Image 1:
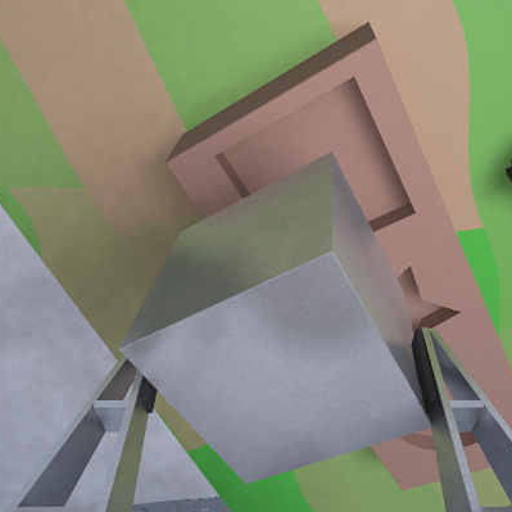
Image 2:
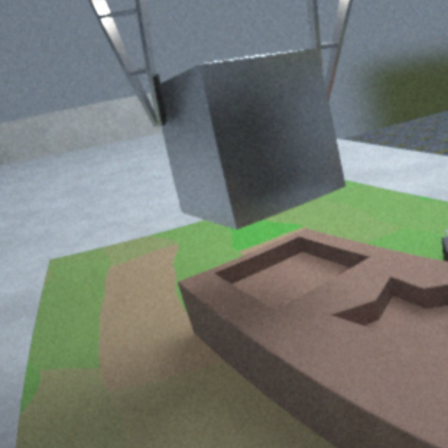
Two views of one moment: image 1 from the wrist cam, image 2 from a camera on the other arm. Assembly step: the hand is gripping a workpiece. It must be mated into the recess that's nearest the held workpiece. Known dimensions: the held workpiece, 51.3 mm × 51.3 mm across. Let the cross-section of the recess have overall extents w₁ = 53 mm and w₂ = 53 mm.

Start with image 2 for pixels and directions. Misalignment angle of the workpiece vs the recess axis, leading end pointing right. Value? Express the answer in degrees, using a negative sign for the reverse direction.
1.2
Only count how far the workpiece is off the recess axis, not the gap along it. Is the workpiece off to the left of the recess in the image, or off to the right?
It's off to the left.
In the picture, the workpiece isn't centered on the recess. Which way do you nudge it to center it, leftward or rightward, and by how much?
Rightward, 7 mm
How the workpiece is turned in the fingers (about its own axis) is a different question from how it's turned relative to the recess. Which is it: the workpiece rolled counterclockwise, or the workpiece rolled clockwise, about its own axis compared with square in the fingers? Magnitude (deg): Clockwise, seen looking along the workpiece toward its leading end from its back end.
29.6 deg counterclockwise
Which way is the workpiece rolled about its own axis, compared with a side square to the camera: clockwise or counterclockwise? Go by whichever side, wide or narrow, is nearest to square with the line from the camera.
Counterclockwise
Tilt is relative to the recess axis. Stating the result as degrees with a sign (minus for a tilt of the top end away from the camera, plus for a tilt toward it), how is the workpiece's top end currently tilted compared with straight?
-2.6°
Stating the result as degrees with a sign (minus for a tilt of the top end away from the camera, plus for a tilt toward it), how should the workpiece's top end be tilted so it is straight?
+2.6°
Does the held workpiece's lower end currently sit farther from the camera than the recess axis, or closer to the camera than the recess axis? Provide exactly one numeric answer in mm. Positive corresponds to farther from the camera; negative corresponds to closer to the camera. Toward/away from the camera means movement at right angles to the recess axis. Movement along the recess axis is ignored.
-10
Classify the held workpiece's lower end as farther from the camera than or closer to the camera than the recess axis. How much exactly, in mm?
10 mm closer
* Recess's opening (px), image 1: [317, 185]
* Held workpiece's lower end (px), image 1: [295, 262]
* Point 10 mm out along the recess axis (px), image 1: [317, 197]
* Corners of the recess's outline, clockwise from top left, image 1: [214, 156], [354, 76], [415, 213], [289, 270]
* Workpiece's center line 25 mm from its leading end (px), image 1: [290, 308]
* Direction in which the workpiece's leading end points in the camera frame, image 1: [0.07, -0.59, 0.81]
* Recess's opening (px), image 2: [289, 267]
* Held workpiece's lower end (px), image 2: [259, 201]
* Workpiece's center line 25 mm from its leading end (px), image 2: [246, 143]
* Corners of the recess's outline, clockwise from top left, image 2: [213, 273], [299, 236], [370, 256], [275, 309]
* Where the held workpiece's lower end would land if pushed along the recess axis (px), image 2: [277, 278]
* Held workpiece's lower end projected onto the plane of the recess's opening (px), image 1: [298, 209]
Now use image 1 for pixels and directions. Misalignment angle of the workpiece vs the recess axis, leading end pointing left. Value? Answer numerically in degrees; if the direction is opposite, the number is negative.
-1.2
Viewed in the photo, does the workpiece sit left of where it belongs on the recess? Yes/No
Yes
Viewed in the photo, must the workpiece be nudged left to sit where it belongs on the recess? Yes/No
No
